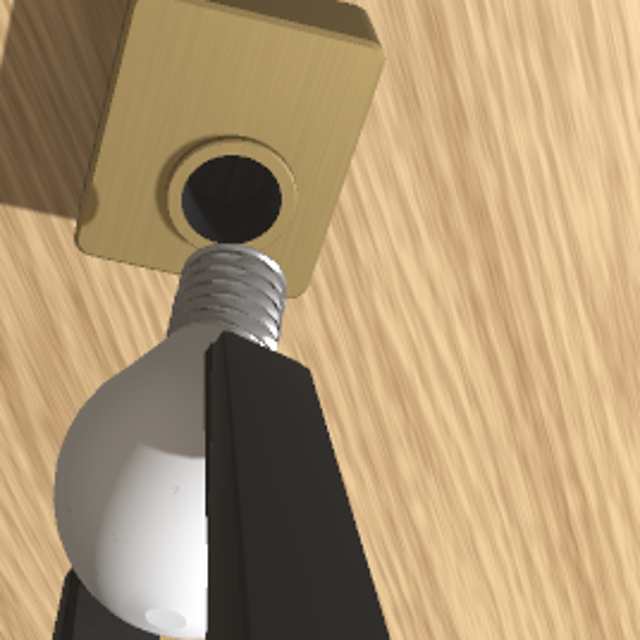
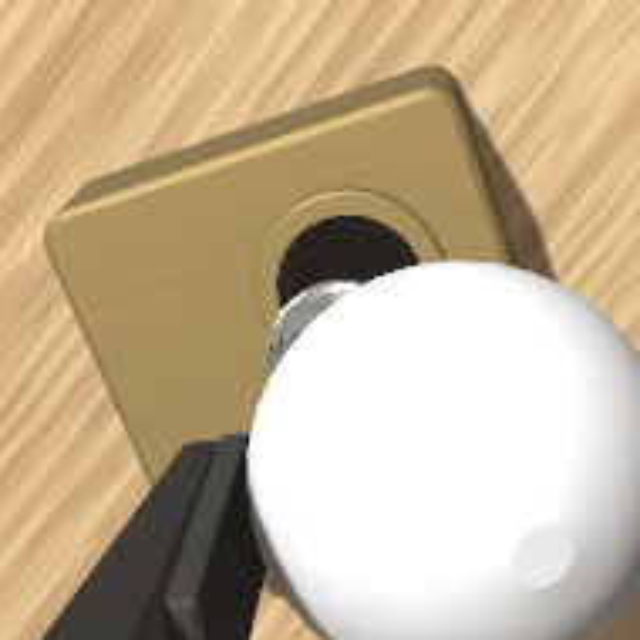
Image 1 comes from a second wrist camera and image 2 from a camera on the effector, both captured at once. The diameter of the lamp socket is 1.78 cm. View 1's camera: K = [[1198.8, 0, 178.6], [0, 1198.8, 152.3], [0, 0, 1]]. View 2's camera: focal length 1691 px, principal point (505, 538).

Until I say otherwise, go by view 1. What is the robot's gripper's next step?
Swing the gripped light bulb's tail end 11° right and 16° closer to the camera, pivoting on its leading end. Then slide it straight in.
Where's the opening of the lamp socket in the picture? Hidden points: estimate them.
(231, 200)
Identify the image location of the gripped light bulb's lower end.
(234, 277)
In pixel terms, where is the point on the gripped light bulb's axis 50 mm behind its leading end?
(175, 569)
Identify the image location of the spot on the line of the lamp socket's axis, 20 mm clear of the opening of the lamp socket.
(235, 257)
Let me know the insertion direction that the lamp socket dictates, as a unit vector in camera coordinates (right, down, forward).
[0.01, -0.42, 0.91]
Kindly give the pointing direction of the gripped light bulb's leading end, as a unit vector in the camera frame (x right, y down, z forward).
[0.18, -0.66, 0.73]
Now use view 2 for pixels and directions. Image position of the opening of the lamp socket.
(351, 288)
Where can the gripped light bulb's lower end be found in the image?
(338, 355)
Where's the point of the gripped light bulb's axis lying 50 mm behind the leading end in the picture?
(511, 525)
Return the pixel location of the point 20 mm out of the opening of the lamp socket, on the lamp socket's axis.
(340, 337)
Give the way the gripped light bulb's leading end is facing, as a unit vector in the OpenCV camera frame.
[-0.36, -0.36, 0.86]
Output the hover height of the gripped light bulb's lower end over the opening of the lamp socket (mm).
26.1 mm
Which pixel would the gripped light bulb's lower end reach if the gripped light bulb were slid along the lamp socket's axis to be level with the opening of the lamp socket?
(352, 289)
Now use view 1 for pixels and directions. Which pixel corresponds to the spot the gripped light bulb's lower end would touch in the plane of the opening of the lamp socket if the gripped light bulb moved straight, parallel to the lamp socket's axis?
(230, 201)
